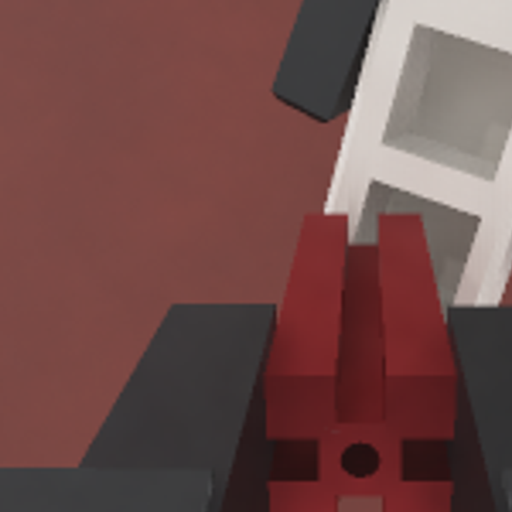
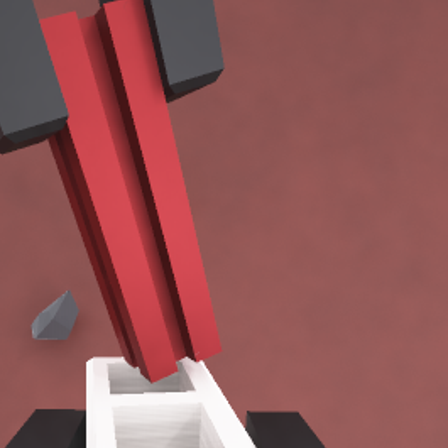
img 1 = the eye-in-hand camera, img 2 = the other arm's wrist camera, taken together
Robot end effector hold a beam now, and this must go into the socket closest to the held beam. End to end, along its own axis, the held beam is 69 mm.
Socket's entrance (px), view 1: (408, 253)
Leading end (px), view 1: (362, 268)
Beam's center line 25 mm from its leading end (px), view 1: (362, 317)
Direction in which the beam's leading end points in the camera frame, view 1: [-0.01, -0.37, 0.93]
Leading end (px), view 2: (171, 356)
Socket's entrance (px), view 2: (148, 376)
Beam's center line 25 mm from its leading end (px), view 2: (143, 262)
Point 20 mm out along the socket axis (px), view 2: (149, 298)
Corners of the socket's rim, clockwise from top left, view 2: (106, 363), (181, 361), (196, 391), (110, 394)
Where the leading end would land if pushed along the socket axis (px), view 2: (170, 369)
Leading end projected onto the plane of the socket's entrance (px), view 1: (368, 264)

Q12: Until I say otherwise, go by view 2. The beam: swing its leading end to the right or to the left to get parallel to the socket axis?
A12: Left

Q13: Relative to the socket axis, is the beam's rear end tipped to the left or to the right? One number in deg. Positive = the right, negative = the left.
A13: -17

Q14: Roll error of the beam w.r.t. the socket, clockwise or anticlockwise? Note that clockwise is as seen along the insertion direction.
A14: Anticlockwise

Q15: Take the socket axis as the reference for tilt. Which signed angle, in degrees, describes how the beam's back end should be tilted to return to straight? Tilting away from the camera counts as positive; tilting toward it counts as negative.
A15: +4°

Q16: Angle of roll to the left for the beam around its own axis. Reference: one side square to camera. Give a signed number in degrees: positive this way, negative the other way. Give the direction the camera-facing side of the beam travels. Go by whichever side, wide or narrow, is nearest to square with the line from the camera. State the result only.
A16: -19

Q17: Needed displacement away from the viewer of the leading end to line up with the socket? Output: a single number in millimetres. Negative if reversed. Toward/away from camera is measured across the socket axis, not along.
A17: -5.4
